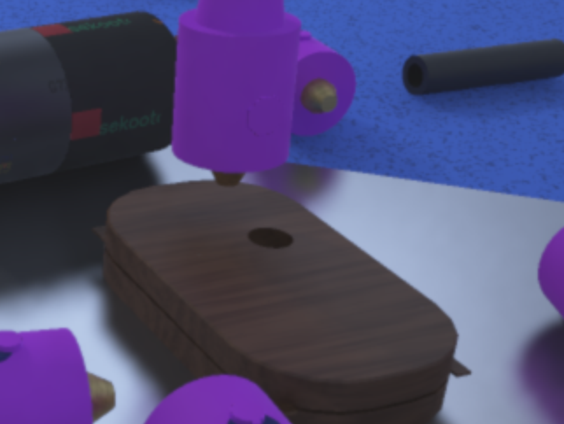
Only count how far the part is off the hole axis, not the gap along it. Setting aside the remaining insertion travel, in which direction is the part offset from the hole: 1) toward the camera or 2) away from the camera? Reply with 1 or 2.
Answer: 2
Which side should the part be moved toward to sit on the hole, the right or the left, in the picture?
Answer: right
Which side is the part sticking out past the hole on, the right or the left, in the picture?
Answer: left
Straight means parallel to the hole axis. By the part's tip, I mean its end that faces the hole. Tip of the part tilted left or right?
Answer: Right
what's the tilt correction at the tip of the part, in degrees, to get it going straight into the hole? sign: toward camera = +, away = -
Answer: -2°
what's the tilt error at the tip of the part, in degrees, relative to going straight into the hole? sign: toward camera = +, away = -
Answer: +2°
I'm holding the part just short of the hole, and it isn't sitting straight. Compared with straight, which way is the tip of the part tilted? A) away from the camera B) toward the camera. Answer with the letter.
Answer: B
